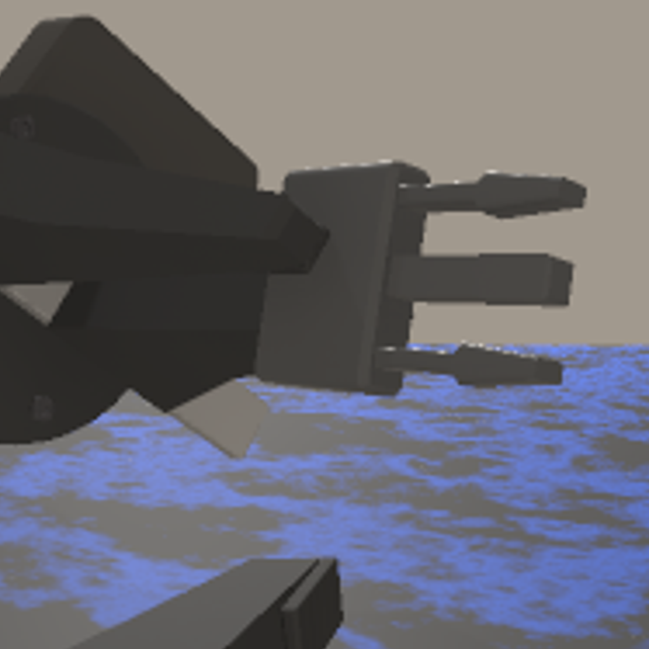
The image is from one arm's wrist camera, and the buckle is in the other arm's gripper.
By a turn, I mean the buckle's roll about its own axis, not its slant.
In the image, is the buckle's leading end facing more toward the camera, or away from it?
toward
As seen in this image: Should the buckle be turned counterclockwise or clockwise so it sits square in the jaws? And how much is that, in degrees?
clockwise, 23.7°
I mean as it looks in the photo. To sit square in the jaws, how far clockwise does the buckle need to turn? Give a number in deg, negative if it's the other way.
+23.7
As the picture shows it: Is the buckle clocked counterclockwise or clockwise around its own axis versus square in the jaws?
counterclockwise
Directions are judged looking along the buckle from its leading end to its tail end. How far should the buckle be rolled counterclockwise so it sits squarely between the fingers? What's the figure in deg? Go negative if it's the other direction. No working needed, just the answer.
-23.7
